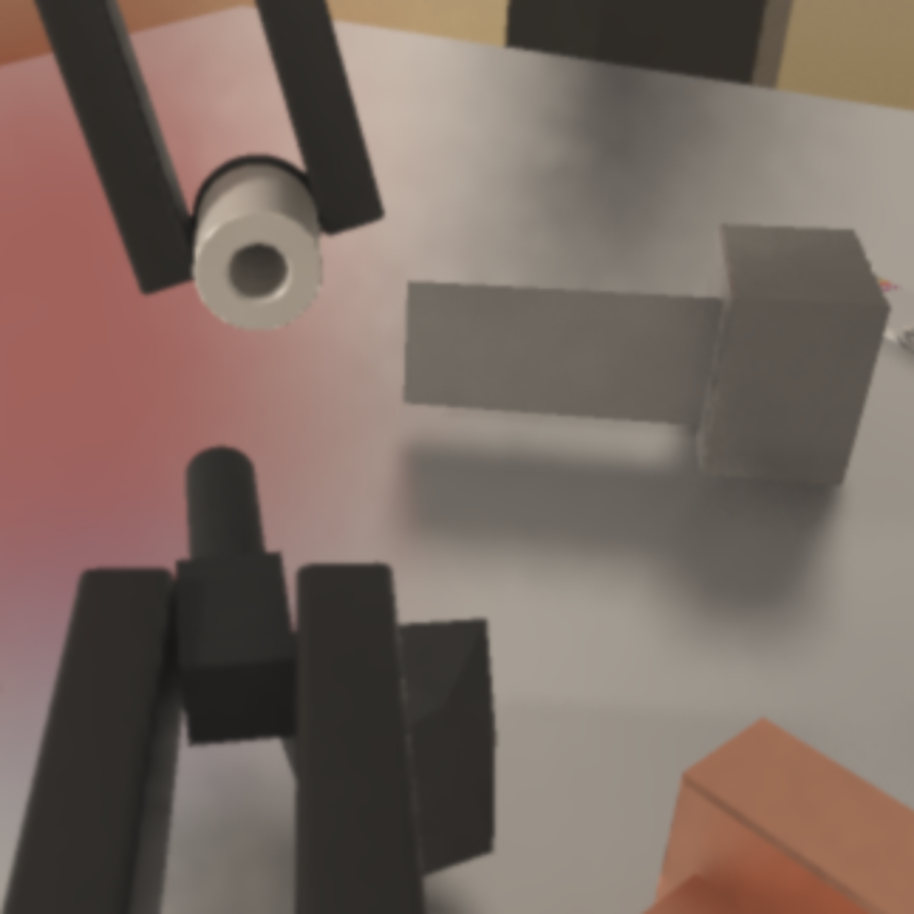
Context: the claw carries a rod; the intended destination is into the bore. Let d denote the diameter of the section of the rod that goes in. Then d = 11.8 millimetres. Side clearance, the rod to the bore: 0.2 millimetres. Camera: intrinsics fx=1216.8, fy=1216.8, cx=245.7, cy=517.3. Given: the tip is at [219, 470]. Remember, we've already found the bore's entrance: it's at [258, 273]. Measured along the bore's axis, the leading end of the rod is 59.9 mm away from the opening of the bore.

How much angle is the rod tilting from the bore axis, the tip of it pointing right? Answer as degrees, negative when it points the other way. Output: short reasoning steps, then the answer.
Tip at [219, 470]
50 mm back along its center line: [238, 676]
If it were straight, that would be at [213, 677]
The difference has a component of 25.4 px right
At about 7.44 px/mm, that's 25.4 / 7.44 = 3.4 mm
Its back end leans asin(3.4 / 50) = 4° that way, so its tip points left
=> -4
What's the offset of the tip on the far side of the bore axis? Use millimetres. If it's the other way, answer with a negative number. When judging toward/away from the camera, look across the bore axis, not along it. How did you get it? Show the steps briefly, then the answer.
Tip at [219, 470], bore at [258, 273]
Gap along the axis ≈ 59.9 mm
Pushed straight in, it lands at [224, 309]
Its miss has a component of 36.0 px away from the camera
Scale that way ≈ 4.47 px/mm
Offset = 36.0 / 4.47 = 8.1 mm
=> 8.1
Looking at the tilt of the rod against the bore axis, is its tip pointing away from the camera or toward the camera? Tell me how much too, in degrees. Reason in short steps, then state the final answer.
If it were straight, the rod would be seen about 34° from end-on
It's seen about 34° from end-on
Its back end leans 34 - 34 = 0°
=> 0°
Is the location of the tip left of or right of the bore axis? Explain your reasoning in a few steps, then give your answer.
Tip at [219, 470], bore at [258, 273]
Gap along the axis ≈ 59.9 mm
Pushed straight in, it lands at [224, 309]
Its miss has a component of 33.8 px left
Scale that way ≈ 4.87 px/mm
Offset = 33.8 / 4.87 = 6.9 mm
=> left
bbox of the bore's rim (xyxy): [228, 245, 288, 300]
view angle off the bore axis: 25°
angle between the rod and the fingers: 6°
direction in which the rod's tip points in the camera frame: [-0.07, -0.59, 0.81]
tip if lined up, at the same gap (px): [261, 429]
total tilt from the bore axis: 4°
